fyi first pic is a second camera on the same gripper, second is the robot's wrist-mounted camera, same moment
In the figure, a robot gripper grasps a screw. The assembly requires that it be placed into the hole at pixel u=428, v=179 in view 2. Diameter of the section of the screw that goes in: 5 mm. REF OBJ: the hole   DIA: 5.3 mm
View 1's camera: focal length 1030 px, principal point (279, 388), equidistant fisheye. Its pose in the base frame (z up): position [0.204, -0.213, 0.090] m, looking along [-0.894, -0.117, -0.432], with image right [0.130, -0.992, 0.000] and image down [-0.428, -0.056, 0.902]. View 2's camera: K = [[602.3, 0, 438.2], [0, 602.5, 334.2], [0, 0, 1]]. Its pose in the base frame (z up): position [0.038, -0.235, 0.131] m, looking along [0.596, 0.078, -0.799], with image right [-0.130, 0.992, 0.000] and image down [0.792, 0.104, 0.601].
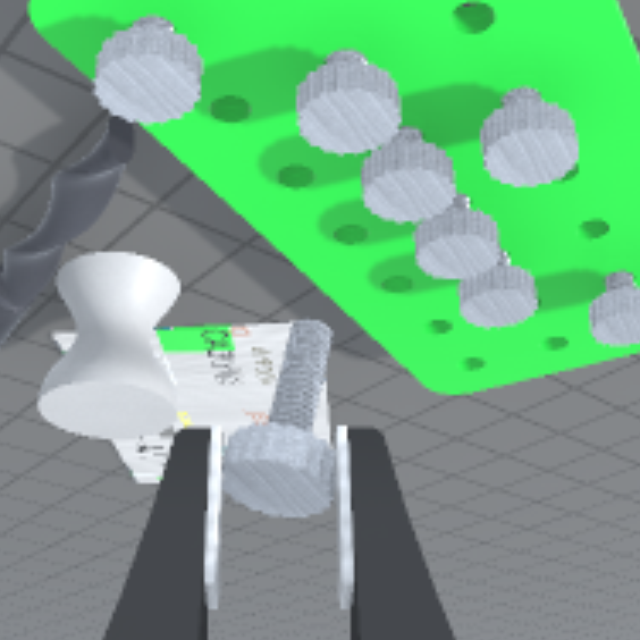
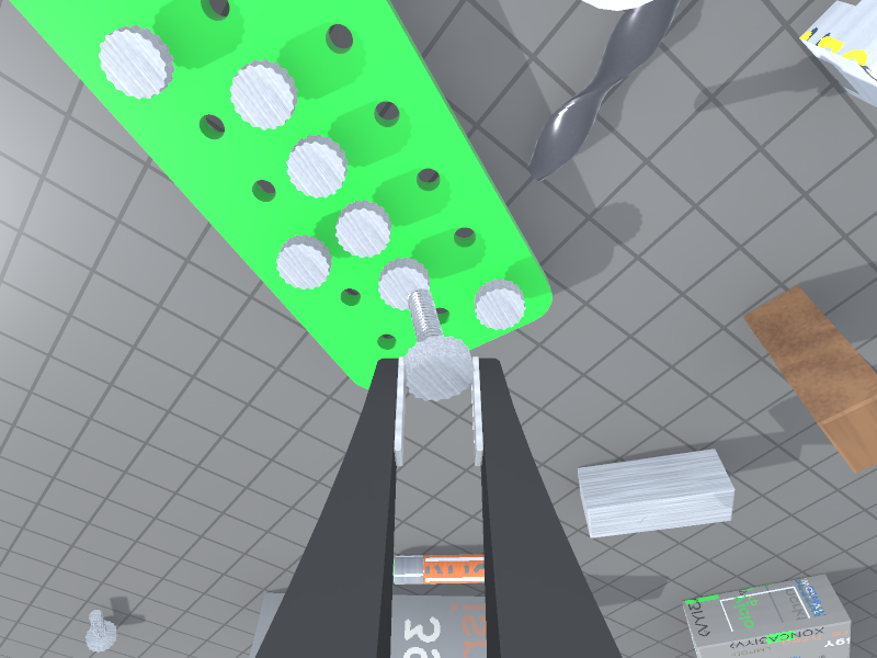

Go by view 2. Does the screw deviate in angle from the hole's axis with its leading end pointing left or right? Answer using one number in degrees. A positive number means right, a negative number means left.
-11.9

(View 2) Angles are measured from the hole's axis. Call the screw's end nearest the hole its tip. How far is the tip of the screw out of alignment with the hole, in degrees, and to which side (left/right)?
11.9 degrees, left

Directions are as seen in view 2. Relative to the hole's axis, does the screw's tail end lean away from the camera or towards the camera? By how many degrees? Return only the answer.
8.1 deg away

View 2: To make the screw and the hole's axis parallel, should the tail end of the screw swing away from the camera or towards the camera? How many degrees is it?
8.1 deg towards

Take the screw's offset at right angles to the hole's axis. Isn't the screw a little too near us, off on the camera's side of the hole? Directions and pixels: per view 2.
No

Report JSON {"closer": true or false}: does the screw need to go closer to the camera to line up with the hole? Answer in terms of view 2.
{"closer": true}

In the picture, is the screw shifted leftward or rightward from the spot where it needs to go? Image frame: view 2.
It's shifted leftward.

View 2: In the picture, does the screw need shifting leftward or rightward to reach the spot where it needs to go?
It needs shifting rightward.
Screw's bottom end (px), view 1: (312, 331)
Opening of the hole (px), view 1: (295, 176)
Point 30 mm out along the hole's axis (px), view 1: (297, 371)
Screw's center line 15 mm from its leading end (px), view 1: (286, 442)
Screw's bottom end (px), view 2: (419, 297)
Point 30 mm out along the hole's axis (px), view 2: (426, 244)
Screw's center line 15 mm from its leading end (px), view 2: (434, 353)
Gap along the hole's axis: 30.5 mm
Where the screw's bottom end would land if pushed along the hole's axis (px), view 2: (422, 225)
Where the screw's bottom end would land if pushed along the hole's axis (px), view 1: (308, 125)

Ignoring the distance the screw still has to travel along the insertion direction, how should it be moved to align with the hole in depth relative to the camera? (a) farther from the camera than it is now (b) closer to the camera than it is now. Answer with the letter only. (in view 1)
a

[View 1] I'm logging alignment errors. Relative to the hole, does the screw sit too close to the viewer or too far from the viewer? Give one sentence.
It sits too close to the viewer.
